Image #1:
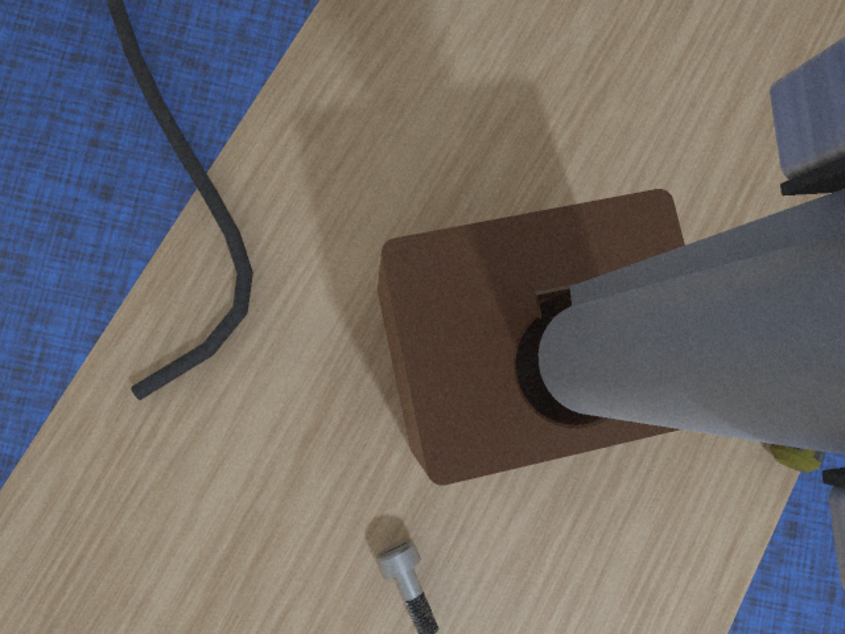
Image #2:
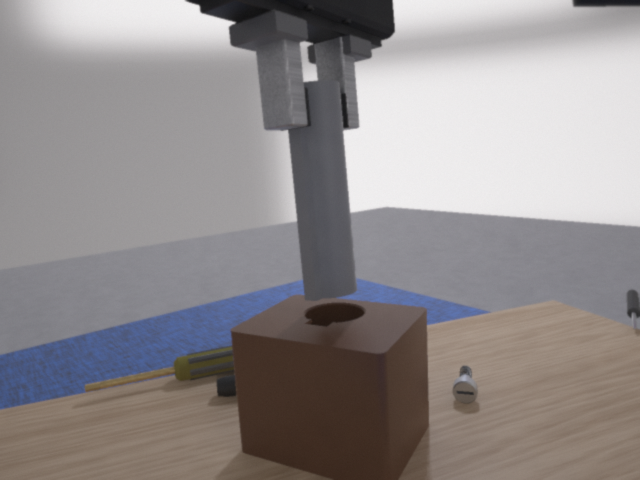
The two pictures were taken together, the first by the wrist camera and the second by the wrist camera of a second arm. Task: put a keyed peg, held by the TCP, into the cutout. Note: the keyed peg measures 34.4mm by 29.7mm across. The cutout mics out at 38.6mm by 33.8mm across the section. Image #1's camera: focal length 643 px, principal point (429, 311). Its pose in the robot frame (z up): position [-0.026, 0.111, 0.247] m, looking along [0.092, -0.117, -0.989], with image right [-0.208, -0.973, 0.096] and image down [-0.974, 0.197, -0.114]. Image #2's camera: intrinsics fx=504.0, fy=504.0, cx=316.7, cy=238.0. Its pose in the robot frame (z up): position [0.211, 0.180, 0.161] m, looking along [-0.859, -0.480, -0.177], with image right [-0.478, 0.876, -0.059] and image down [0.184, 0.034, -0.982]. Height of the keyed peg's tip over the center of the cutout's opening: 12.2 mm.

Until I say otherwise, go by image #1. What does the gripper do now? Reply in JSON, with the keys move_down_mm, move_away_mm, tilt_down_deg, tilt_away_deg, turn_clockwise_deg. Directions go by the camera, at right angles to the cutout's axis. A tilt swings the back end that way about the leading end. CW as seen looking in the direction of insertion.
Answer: {"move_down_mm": 1.2, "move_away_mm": -0.8, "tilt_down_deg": -1, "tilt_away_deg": -3, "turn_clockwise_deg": -6}
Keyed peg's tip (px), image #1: (591, 358)
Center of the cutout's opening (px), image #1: (574, 364)
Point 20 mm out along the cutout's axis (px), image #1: (600, 362)
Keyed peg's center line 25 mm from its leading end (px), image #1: (636, 355)
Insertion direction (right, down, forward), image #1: [-0.10, 0.11, 0.99]
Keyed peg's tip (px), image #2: (331, 291)
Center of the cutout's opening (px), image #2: (334, 312)
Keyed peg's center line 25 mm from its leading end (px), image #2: (326, 248)
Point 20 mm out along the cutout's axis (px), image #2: (332, 278)
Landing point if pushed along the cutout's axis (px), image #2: (332, 312)
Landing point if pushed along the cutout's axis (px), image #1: (577, 360)
